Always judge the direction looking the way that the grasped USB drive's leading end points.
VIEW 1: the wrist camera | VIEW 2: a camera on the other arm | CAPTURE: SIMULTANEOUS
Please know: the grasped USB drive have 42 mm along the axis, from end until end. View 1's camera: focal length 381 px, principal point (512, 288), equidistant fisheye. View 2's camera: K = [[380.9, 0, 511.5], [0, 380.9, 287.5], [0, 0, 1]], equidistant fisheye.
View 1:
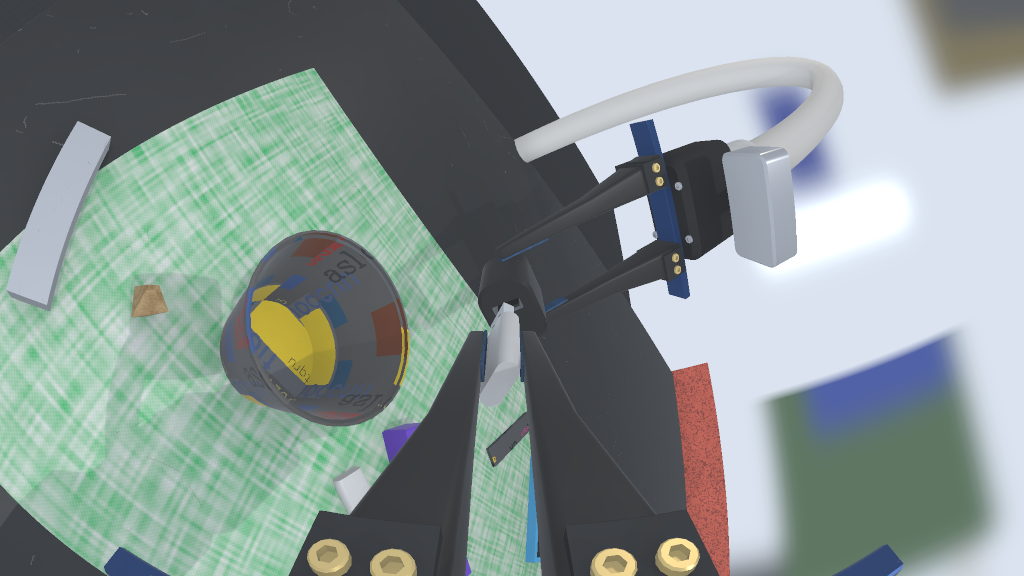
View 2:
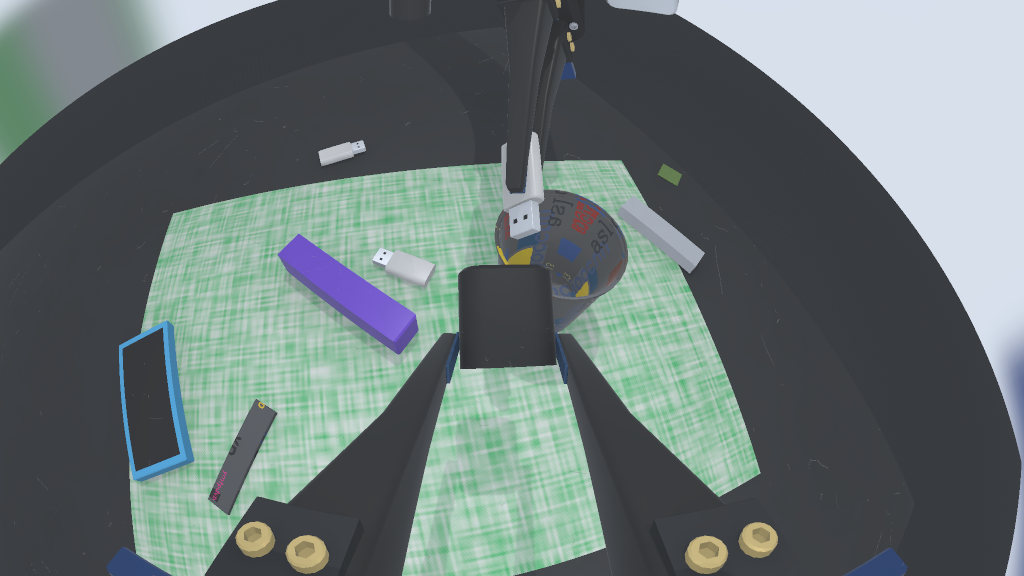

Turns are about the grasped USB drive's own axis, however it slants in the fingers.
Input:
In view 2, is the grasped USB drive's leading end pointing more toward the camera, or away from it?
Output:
Toward

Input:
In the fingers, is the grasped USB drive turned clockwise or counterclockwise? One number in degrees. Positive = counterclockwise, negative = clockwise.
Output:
-26

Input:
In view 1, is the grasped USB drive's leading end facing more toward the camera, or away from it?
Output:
Away
